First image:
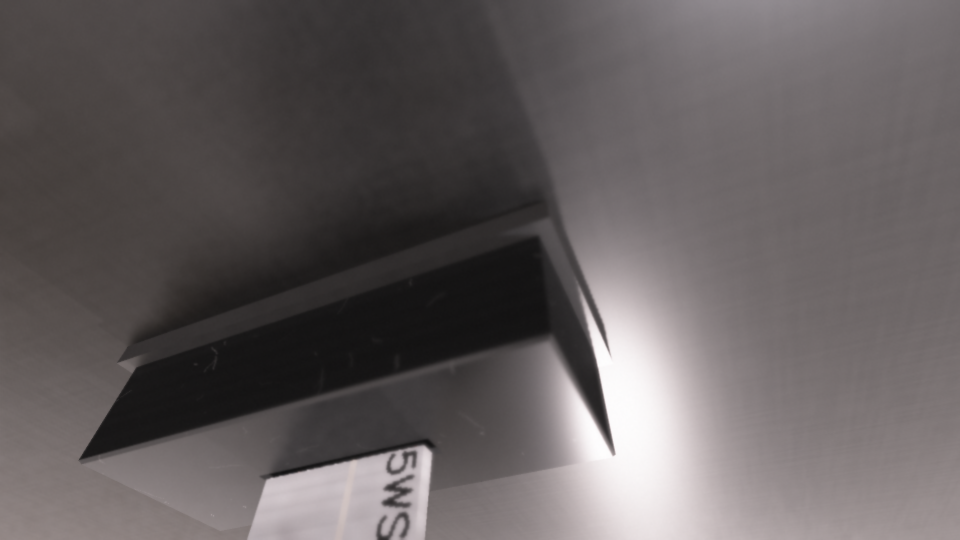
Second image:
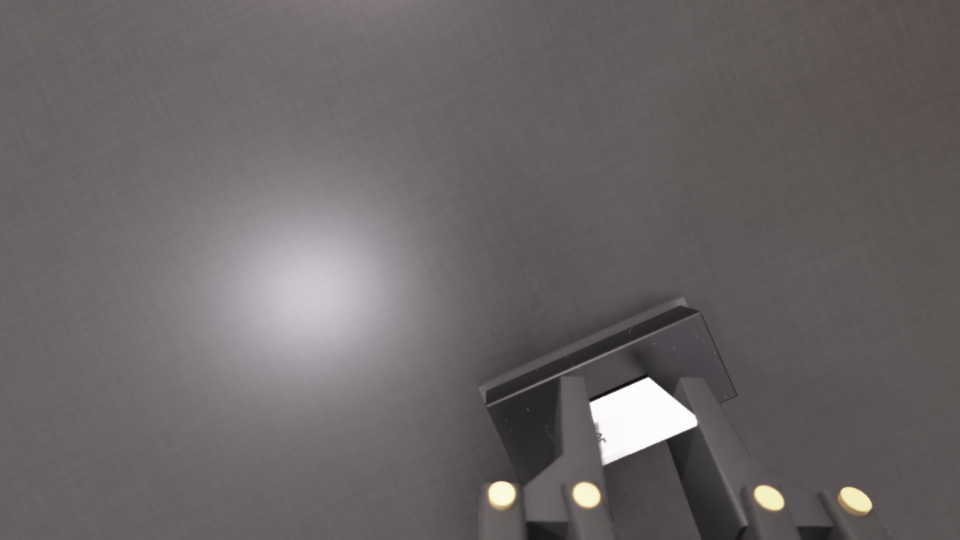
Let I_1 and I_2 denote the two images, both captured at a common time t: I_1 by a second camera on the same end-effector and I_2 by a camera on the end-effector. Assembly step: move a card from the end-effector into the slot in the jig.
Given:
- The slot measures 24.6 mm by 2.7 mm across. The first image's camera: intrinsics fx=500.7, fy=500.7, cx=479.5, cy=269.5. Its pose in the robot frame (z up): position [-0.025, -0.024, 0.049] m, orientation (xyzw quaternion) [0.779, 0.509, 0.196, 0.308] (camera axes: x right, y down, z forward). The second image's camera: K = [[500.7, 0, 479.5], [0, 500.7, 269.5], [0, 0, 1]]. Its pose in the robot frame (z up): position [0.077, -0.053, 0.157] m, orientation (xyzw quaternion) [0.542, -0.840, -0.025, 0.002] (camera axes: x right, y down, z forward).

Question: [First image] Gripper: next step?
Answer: It's lined up and straight, so push it straight in.
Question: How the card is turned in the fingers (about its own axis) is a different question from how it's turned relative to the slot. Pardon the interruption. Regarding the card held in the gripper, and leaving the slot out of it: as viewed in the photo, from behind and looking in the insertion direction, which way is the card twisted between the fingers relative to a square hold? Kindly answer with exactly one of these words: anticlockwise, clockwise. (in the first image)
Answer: anticlockwise
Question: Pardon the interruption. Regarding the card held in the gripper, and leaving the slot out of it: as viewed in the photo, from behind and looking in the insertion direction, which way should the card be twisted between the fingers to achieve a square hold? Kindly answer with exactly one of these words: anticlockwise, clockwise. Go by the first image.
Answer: clockwise
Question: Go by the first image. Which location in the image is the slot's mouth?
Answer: [347, 464]
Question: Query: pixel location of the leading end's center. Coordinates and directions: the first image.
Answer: [346, 465]
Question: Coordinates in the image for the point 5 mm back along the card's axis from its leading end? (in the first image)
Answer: [337, 504]
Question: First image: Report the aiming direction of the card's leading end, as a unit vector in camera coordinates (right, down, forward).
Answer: [0.01, -0.68, 0.73]
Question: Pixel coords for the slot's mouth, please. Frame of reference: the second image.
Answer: [609, 397]
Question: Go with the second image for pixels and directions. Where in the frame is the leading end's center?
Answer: [609, 398]
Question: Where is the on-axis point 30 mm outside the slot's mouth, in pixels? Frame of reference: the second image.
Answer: [641, 438]
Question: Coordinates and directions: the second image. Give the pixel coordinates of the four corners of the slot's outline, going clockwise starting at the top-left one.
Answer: [566, 410], [648, 375], [652, 383], [570, 419]
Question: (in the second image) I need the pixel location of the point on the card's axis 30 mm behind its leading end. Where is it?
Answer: [642, 439]
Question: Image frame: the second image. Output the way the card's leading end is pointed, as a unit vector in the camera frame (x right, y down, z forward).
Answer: [0.02, -0.04, 1.00]
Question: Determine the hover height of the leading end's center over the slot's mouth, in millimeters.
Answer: 0.2 mm
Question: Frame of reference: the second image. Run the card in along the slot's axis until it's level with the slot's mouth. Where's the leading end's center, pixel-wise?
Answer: [609, 398]
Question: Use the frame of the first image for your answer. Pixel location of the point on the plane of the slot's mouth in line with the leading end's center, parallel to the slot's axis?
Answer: [346, 464]
